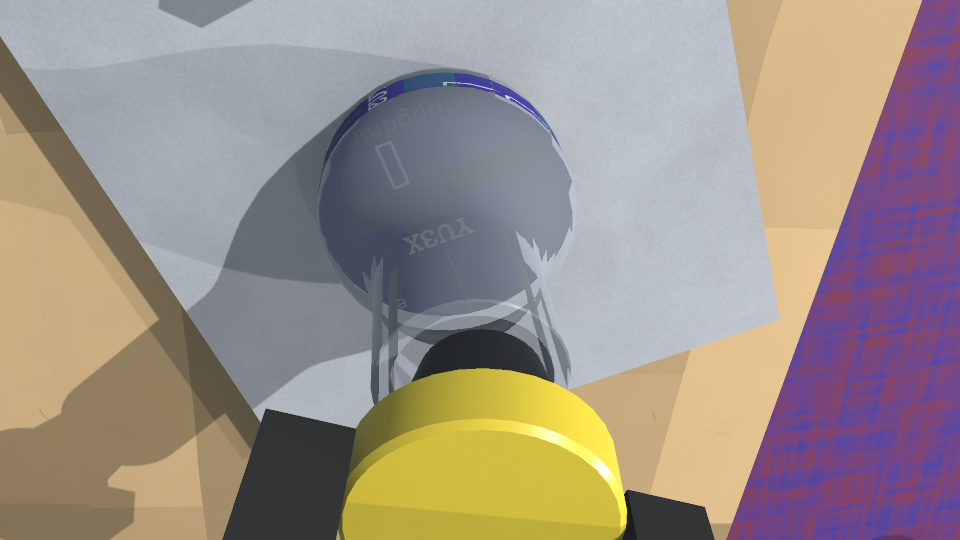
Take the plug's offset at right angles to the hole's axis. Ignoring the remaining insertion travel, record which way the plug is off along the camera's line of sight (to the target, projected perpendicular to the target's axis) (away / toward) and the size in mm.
Toward, 4 mm
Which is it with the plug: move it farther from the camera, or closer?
Move it farther from the camera, 4 mm.
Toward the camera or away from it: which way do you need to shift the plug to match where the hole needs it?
Away
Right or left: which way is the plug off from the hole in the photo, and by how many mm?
Right, 2 mm
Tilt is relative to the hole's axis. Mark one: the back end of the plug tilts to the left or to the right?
left
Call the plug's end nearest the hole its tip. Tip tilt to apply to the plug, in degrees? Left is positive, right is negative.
+6°
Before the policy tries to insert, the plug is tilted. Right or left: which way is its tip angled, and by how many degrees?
Right, 6 degrees
